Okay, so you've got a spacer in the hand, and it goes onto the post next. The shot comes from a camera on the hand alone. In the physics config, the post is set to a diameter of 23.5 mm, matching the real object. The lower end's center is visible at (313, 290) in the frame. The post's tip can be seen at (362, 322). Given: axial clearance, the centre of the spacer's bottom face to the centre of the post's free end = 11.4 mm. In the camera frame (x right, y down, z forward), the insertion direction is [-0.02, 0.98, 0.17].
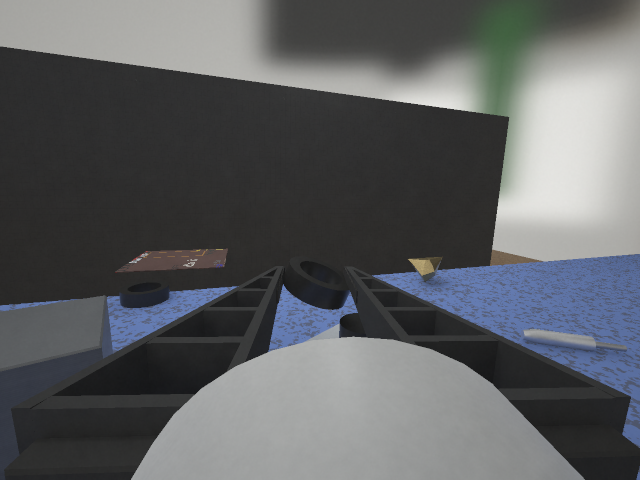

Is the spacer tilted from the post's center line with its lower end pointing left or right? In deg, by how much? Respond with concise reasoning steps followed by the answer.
Lower end at (313, 290)
10 mm back along its center line: (320, 274)
If it were straight, that would be at (314, 273)
The difference has a component of 6.4 px right
At about 1.8 px/mm, that's 6.4 / 1.8 = 3.6 mm
Its back end leans asin(3.6 / 10) = 21° that way, so its lower end points left
=> Left, 21°

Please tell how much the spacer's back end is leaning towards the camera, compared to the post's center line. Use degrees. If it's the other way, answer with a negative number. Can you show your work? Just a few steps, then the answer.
If it were straight, the spacer would be seen about 70° from end-on
It's seen about 66° from end-on
Its back end leans 70 - 66 = 4° closer to the camera, so its lower end points farther from the camera
=> 4

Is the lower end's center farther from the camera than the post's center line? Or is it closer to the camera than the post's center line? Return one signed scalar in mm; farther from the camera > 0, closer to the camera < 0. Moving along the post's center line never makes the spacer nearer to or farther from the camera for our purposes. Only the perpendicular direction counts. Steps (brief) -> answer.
Lower end at (313, 290), post at (362, 322)
Gap along the axis ≈ 11.4 mm
Pushed straight on, it lands at (313, 309)
Its miss has a component of 10.3 px farther from the camera
Scale that way ≈ 0.8 px/mm
Offset = 10.3 / 0.8 = 12.9 mm
=> 12.9

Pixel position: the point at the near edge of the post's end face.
(364, 333)

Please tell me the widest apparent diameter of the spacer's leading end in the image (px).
66 px

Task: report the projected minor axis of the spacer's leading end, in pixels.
27 px

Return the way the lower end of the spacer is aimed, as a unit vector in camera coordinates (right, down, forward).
[-0.37, 0.90, 0.24]

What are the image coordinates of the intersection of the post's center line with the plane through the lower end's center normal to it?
(363, 301)
